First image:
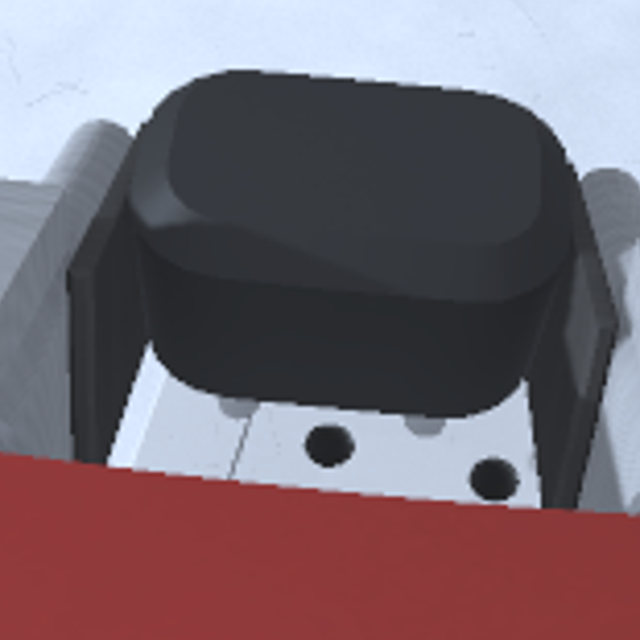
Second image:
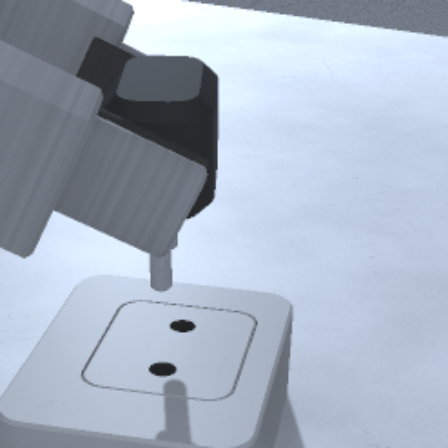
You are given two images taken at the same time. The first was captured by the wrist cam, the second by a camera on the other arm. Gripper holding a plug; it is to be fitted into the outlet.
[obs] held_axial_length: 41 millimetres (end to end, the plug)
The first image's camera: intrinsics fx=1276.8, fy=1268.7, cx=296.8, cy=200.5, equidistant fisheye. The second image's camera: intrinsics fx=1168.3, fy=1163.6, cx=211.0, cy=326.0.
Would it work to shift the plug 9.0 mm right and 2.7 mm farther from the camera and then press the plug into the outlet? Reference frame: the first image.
No. Turn the plug 9° clockwise, as seen from its top. Then make that move, and guide it straight in.
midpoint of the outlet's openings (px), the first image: (411, 462)
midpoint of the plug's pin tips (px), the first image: (331, 412)
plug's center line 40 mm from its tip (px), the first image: (356, 160)
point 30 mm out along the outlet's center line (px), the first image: (435, 311)
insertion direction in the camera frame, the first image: [0.00, 0.64, 0.77]
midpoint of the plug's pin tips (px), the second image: (164, 266)
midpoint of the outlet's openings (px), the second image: (173, 346)
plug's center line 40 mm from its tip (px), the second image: (161, 81)
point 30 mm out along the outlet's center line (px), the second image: (175, 214)
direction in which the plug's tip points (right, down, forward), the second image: [0.00, 0.87, 0.50]
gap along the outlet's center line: 14.2 mm
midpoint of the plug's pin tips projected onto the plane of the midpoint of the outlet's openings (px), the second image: (163, 325)
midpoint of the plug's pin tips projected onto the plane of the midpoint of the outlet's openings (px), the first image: (329, 476)

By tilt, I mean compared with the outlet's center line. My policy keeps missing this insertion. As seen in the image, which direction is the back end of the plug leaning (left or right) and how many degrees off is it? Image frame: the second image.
Left, 2 degrees

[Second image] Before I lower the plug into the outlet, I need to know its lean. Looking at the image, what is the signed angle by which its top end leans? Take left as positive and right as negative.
2°
